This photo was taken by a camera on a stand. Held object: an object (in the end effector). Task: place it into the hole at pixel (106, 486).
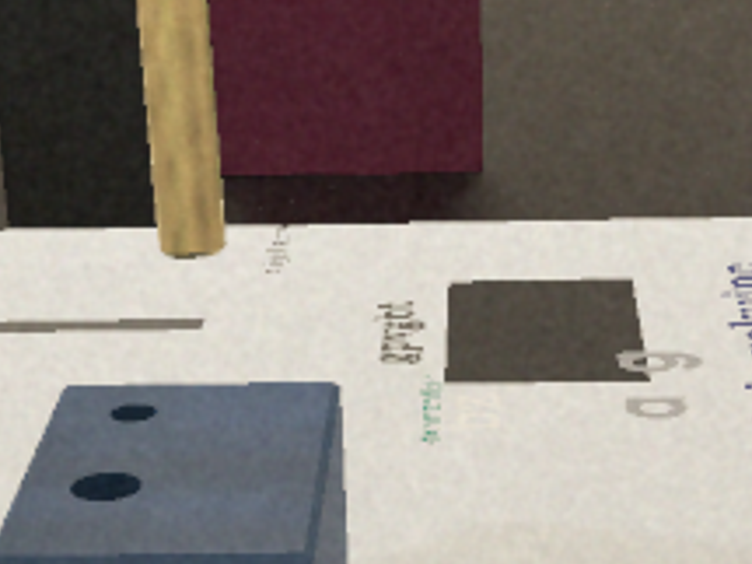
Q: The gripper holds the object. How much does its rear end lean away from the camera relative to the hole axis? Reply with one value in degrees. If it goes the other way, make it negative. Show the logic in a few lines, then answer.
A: If it were straight, the object would be seen about 72° from end-on
It's seen about 80° from end-on
Its rear end leans 80 - 72 = 8° away from the camera, so its bottom points toward the camera
Final answer: 8
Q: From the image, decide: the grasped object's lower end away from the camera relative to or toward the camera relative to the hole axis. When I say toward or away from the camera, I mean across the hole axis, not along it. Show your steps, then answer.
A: Bottom at [193, 253], hole at [106, 486]
Gap along the axis ≈ 30.9 mm
Pushed straight in, it lands at [210, 494]
Its miss has a component of 15.5 px toward the camera
Scale that way ≈ 3.18 px/mm
Offset = 15.5 / 3.18 = 4.9 mm
Final answer: Toward
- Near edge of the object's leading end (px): [194, 258]
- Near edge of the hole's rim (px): [106, 501]
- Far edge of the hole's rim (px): [105, 472]
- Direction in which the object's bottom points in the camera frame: [0.06, 0.94, 0.33]
